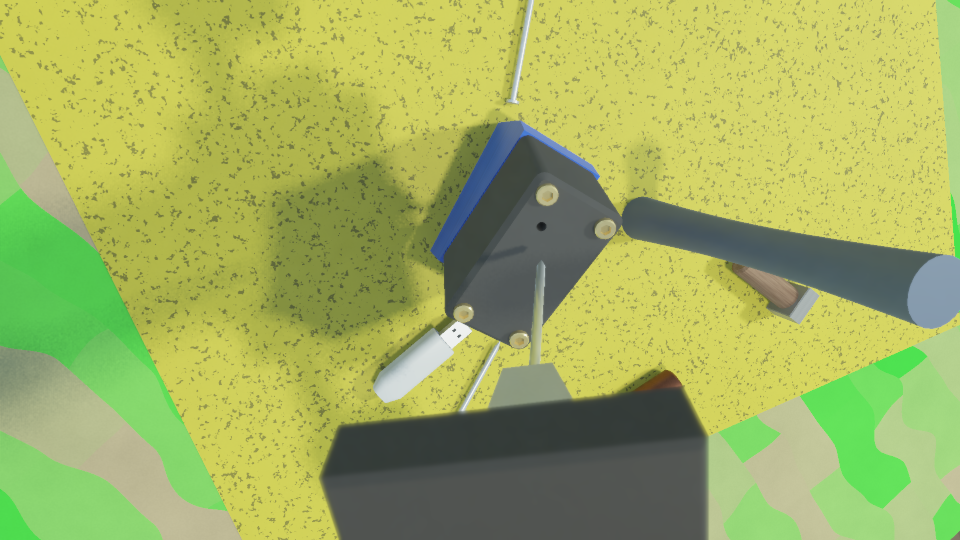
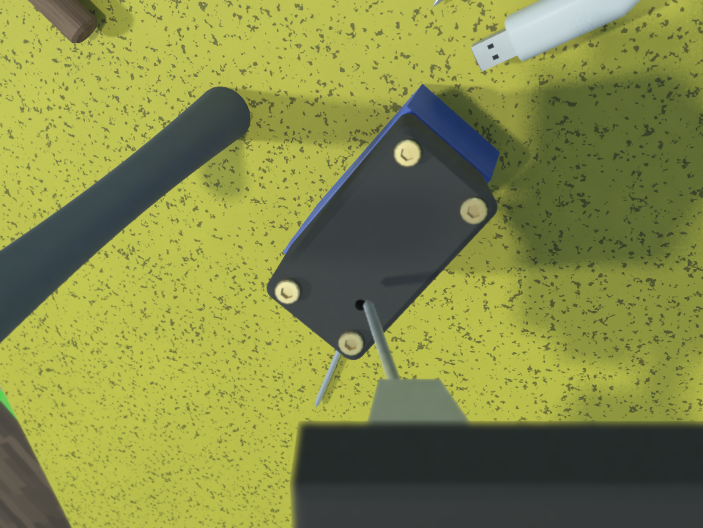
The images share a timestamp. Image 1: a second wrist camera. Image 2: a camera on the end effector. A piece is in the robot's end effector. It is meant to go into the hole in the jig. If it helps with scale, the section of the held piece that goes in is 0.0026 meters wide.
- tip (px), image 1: [541, 260]
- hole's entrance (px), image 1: [541, 226]
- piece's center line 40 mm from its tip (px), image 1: [536, 338]
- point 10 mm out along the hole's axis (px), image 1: [546, 240]
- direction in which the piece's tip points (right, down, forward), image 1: [0.11, -0.49, 0.86]
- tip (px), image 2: [366, 300]
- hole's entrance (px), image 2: [360, 305]
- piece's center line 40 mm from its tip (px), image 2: [390, 370]
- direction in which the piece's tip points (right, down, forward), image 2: [-0.10, -0.31, 0.95]
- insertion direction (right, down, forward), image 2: [0.08, -0.29, 0.95]
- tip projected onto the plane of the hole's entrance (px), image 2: [369, 285]
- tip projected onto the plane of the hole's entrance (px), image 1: [535, 243]

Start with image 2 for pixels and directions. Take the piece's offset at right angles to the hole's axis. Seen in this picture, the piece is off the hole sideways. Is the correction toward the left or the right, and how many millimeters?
Toward the left, 1 mm

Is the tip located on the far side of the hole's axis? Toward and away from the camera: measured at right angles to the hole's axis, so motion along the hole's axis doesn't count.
no

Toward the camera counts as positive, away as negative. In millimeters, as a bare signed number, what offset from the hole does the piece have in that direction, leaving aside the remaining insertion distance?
6

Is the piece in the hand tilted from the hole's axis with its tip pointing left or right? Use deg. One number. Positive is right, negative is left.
-11

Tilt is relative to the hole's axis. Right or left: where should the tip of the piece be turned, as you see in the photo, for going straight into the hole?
right

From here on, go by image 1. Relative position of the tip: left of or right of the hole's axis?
left

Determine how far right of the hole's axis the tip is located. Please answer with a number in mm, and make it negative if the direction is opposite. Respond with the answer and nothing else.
-3
